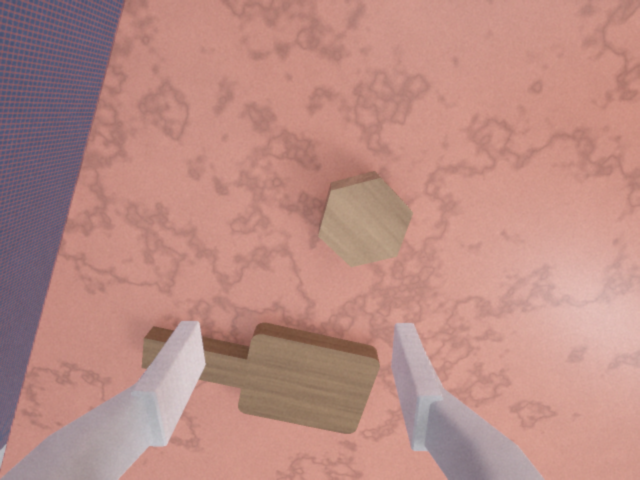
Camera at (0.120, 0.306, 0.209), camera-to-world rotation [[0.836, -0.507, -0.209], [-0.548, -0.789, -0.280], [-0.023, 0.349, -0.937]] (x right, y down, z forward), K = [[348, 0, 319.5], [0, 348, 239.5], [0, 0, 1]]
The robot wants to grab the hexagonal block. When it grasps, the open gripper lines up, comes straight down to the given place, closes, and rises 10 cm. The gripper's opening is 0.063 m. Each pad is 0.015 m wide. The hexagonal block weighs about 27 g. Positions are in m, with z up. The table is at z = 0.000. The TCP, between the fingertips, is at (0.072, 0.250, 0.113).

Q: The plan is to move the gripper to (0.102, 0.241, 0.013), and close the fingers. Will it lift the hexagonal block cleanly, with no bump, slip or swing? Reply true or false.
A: true
